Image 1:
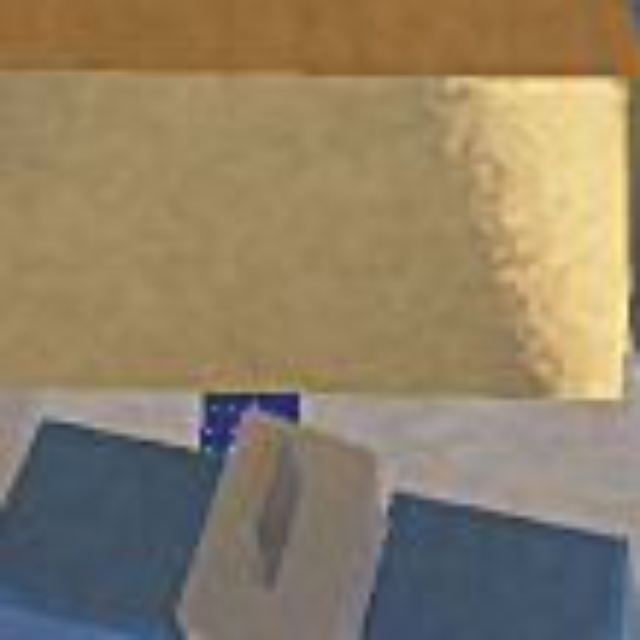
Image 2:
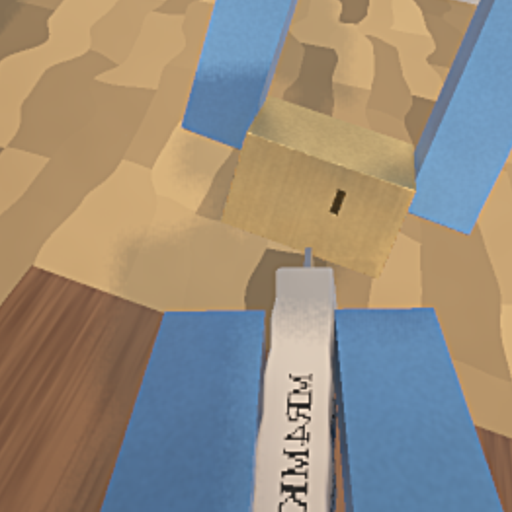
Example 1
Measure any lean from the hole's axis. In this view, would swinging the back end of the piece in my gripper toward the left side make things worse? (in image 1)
No

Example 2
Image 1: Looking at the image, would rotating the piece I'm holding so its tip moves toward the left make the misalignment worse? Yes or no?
Yes

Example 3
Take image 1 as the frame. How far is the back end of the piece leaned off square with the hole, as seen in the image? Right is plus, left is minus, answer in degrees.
8°

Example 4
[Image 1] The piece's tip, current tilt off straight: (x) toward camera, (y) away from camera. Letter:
x

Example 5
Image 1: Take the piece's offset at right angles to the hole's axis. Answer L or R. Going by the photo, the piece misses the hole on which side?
L
